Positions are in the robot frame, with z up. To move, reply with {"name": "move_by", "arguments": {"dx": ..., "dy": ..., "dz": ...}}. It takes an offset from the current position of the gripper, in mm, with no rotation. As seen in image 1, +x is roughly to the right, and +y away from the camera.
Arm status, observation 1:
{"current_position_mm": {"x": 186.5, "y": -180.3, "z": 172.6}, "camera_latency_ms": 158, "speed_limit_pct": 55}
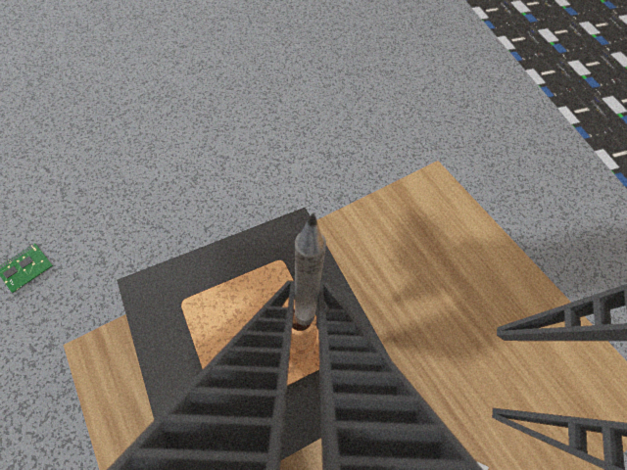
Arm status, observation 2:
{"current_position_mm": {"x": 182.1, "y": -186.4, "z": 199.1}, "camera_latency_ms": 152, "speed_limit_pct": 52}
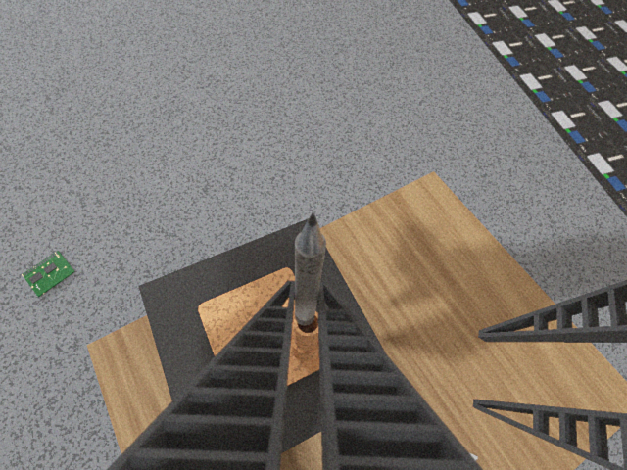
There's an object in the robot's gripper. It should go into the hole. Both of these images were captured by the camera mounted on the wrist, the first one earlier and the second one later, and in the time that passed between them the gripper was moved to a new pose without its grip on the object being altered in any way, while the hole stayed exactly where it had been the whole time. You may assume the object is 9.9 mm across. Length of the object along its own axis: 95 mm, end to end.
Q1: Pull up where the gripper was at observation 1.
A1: {"x": 186.5, "y": -180.3, "z": 172.6}

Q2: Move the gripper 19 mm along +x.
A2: {"name": "move_by", "arguments": {"dx": 19.0, "dy": 0.0, "dz": 0.0}}
